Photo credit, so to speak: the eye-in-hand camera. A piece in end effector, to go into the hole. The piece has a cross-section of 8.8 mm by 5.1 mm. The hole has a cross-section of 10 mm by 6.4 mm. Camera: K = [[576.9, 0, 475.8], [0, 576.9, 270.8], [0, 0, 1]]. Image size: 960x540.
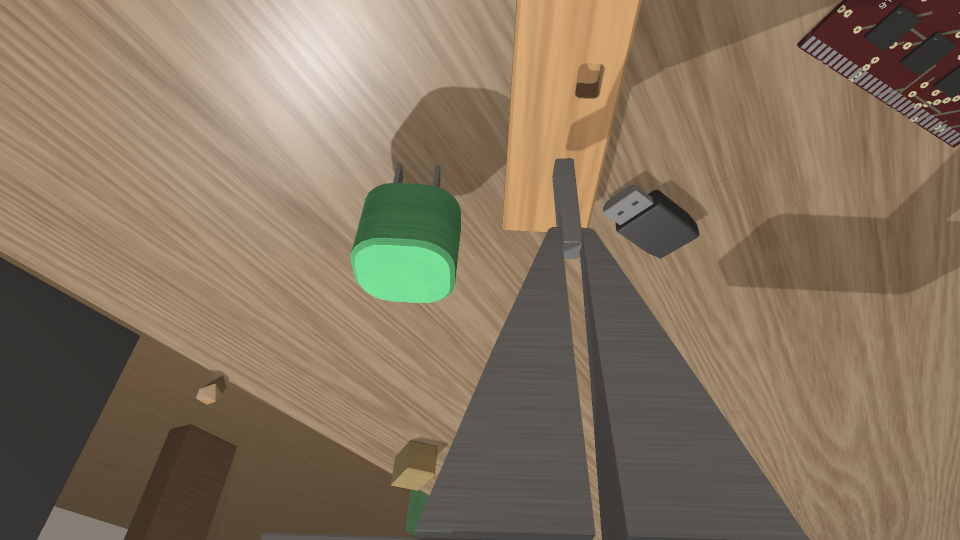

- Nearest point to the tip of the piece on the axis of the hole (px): (591, 99)
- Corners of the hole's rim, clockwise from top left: (580, 63), (605, 64), (598, 98), (574, 97)
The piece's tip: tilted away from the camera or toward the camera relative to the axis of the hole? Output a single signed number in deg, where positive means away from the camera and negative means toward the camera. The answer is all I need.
-11
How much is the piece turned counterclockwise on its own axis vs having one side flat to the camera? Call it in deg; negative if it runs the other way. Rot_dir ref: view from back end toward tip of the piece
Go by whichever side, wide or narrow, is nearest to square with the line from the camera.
-11
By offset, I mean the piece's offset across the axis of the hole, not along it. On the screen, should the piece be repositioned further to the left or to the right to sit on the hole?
It should be repositioned further to the right.
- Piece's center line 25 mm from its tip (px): (570, 243)
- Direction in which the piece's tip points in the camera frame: [0.00, -0.87, 0.49]
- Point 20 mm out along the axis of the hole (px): (595, 129)
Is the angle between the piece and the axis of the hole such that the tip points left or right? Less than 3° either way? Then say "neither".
neither
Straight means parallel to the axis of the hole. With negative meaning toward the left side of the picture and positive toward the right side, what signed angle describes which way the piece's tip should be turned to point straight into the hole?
+2°
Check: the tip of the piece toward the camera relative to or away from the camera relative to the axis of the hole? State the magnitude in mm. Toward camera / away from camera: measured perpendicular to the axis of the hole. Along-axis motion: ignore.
Away, 21 mm
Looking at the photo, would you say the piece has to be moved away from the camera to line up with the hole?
No
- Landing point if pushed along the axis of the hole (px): (561, 149)
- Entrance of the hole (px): (589, 81)
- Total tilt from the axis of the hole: 11°
